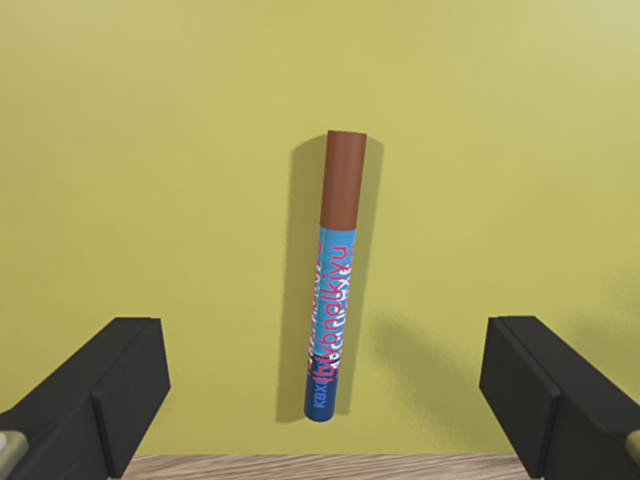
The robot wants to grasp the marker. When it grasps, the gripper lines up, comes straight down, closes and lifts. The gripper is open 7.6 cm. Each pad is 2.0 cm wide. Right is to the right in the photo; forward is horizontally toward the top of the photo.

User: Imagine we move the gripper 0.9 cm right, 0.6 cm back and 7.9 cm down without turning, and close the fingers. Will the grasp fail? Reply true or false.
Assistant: true

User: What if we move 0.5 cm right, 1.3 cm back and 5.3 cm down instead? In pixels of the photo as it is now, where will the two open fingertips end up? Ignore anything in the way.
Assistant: [235, 301] and [436, 300]

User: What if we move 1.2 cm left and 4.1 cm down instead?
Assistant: [177, 283] and [401, 282]

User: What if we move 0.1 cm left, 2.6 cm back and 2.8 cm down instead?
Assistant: [206, 372] and [437, 372]

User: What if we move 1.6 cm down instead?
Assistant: [188, 320] and [460, 319]

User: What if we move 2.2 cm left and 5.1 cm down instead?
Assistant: [159, 272] and [368, 271]

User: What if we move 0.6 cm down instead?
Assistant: [175, 340] and [473, 339]

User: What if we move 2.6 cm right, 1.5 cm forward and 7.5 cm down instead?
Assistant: [294, 215] and [481, 214]
